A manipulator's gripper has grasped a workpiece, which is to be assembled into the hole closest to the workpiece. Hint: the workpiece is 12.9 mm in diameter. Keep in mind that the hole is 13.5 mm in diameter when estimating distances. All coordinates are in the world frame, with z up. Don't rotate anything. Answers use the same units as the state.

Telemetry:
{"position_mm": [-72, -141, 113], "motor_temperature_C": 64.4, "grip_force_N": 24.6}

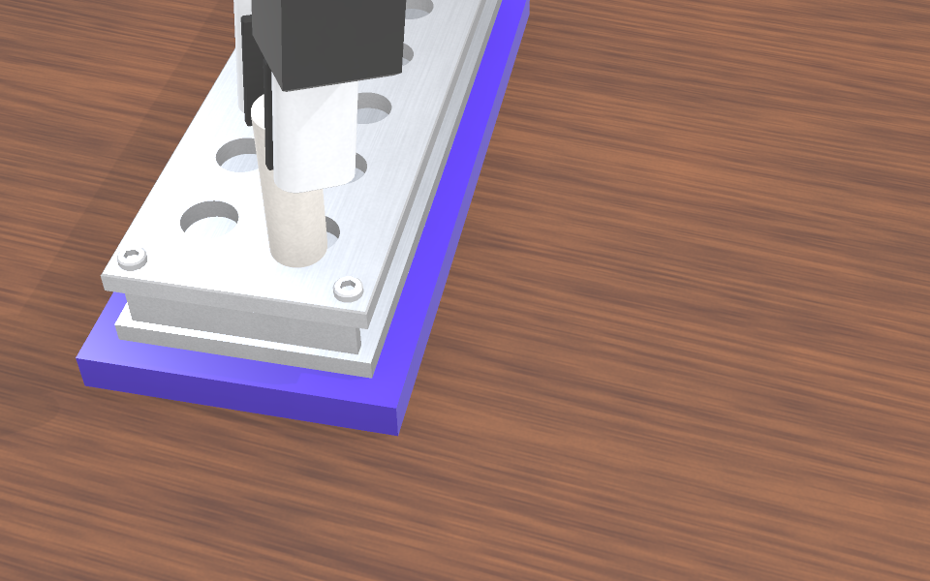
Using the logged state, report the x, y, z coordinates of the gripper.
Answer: [-72, -141, 113]

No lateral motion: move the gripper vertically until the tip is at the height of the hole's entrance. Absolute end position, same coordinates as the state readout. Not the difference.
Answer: [-72, -141, 110]

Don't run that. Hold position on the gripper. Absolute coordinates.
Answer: [-72, -141, 113]
